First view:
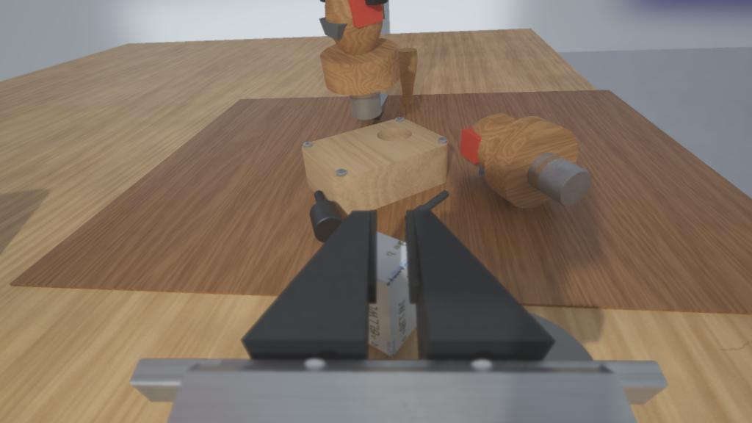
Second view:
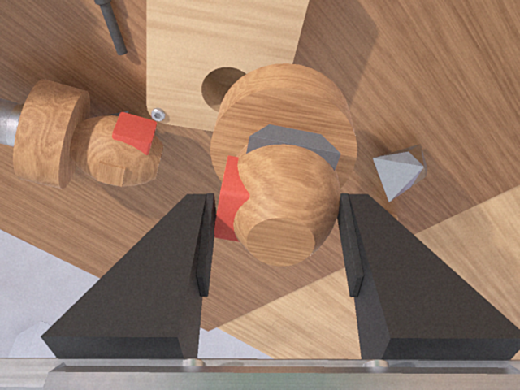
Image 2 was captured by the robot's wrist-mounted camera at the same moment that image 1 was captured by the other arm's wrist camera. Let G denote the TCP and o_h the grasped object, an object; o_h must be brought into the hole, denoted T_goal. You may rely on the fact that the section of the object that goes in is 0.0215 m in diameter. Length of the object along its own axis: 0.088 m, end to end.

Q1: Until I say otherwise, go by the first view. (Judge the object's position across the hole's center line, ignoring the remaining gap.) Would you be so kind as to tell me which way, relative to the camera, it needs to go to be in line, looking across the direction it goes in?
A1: Toward the camera
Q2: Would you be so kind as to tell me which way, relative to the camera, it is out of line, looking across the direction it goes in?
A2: Away from the camera
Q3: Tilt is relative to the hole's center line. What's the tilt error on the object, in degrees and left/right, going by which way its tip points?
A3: 3° right
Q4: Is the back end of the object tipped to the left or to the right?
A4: left
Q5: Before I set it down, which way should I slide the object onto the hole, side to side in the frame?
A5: Right
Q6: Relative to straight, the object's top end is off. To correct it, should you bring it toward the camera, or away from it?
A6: away
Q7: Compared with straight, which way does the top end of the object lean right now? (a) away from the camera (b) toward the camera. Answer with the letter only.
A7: b
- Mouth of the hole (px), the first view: (394, 134)
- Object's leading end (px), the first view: (367, 113)
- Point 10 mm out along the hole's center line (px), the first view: (394, 120)
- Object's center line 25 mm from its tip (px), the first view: (362, 79)
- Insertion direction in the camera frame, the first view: [0.06, 0.83, 0.55]
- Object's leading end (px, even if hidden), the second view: (284, 98)
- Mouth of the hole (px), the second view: (228, 91)
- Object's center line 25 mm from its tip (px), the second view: (283, 127)
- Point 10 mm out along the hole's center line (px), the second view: (227, 104)
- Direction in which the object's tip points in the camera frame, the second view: [0.06, -0.62, 0.78]
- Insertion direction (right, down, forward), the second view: [0.01, -0.71, 0.71]
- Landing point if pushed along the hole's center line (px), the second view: (283, 85)
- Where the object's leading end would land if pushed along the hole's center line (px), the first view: (368, 126)
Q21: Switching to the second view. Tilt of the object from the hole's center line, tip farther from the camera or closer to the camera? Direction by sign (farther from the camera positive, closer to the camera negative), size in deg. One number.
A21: +6
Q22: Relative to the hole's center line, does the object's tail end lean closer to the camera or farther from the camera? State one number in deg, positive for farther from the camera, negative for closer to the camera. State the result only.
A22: -6
